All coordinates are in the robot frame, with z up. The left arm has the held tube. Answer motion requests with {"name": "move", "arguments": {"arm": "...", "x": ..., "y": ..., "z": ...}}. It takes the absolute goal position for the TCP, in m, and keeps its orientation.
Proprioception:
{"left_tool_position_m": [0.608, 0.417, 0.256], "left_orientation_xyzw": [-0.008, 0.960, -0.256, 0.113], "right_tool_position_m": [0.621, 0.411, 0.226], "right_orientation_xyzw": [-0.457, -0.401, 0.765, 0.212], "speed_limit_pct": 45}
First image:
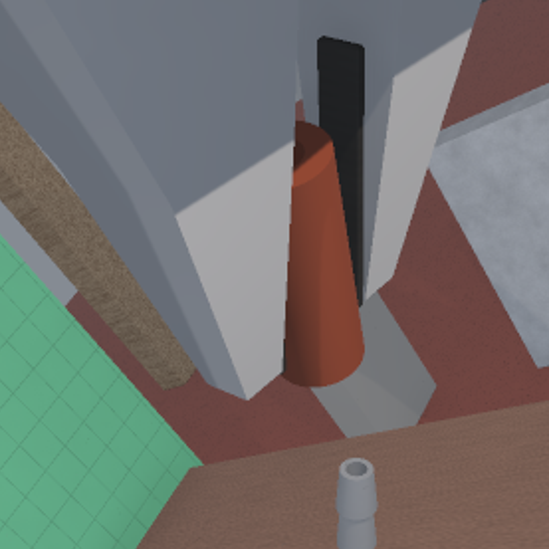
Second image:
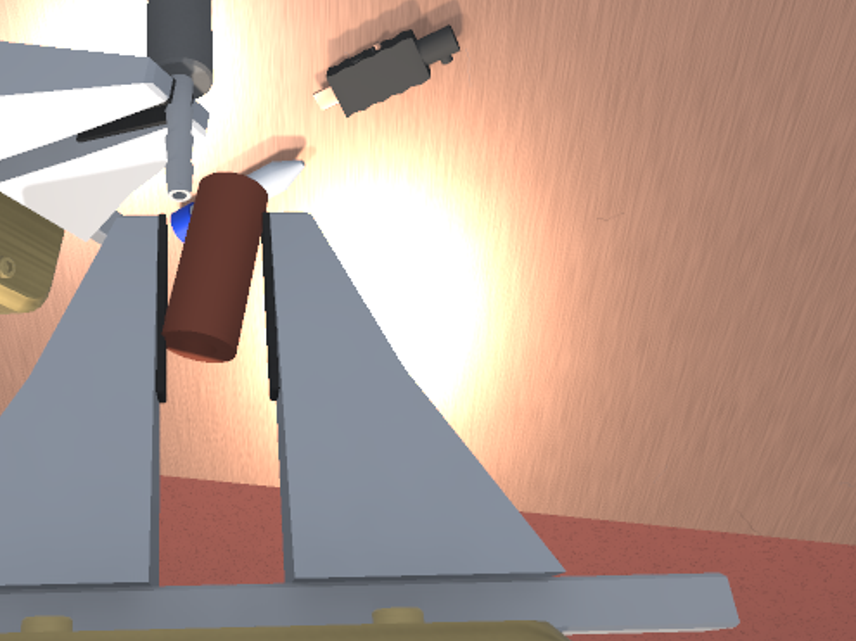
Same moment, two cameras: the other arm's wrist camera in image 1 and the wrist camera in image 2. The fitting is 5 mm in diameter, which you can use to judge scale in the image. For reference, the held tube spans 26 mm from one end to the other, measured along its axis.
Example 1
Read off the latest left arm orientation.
[-0.008, 0.960, -0.256, 0.113]
